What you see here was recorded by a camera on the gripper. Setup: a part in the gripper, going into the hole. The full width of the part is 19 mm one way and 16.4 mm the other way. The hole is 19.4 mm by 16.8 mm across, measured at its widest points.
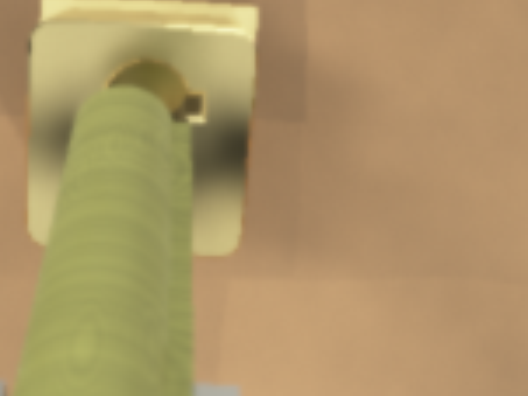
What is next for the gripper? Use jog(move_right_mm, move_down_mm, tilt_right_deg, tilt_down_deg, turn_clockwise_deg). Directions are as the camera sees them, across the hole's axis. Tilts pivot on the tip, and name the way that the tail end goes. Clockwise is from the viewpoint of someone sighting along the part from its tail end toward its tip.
jog(2.9, 0.9, 0, -14, 1)
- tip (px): (124, 129)
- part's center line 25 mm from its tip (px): (114, 203)
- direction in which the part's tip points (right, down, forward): [0.05, -0.66, 0.75]
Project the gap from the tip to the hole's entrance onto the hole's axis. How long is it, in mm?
Unclear when looking along the axis: roughly 24 to 43 mm. A look from the side would settle it.
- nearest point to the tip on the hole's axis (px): (141, 134)
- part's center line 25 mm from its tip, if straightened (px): (115, 163)
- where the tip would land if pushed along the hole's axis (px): (132, 98)
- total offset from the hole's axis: 3 mm
